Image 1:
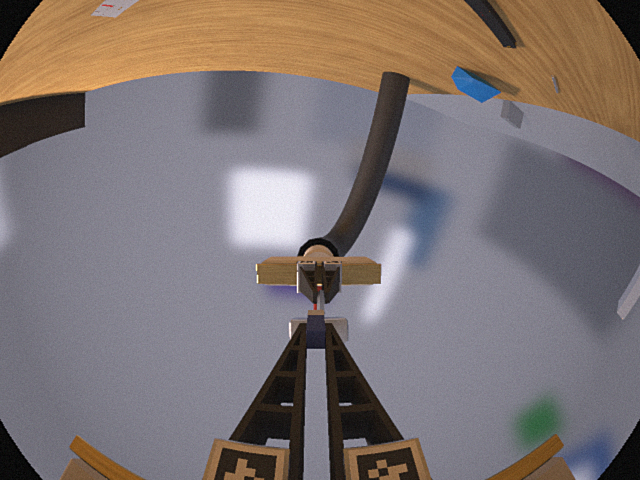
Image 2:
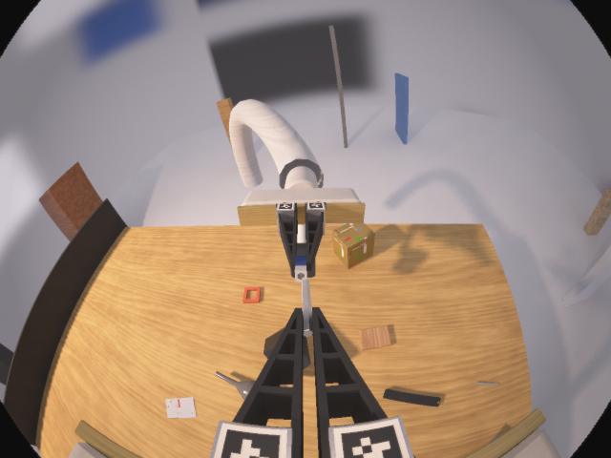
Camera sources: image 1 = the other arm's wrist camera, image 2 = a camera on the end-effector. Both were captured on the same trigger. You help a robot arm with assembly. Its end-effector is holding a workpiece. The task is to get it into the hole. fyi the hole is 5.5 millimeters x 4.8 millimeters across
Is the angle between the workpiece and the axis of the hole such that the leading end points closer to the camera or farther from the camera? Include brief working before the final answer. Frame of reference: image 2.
If it were straight, the workpiece would be seen about 31° from end-on
It's seen about 29° from end-on
Its rear end leans 31 - 29 = 2° closer to the camera, so its leading end points farther from the camera
Answer: farther
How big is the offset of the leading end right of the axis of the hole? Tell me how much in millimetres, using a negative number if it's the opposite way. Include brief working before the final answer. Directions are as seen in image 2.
Leading end at [305, 282], hole at [300, 276]
Gap along the axis ≈ 11.2 mm
Pushed straight in, it lands at [305, 273]
Its miss has a component of 4.4 px right
Scale that way ≈ 1.54 px/mm
Offset = 4.4 / 1.54 = 2.9 mm
Answer: 2.9
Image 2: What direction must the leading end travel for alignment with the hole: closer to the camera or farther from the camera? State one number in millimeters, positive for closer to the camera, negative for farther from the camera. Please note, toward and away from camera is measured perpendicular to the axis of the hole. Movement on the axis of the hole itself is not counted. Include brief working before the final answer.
Leading end at [305, 282], hole at [300, 276]
Gap along the axis ≈ 11.2 mm
Pushed straight in, it lands at [305, 273]
Its miss has a component of 2.9 px closer to the camera
Scale that way ≈ 1.34 px/mm
Offset = 2.9 / 1.34 = 2.2 mm
Answer: -2.2
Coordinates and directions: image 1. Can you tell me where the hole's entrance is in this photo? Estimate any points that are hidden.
[315, 317]
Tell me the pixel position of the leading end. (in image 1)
[321, 313]
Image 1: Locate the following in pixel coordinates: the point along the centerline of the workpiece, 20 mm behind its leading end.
[321, 302]
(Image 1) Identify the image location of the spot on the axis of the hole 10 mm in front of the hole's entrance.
[315, 310]
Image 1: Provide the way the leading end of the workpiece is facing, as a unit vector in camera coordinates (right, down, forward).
[0.00, 0.02, -1.00]
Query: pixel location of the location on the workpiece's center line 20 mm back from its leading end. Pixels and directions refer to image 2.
[306, 300]
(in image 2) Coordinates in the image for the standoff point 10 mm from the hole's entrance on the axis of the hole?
[300, 284]
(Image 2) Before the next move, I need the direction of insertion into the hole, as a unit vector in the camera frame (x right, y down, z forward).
[-0.01, -0.29, 0.96]
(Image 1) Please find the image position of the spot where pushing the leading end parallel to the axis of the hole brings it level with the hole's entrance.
[321, 321]
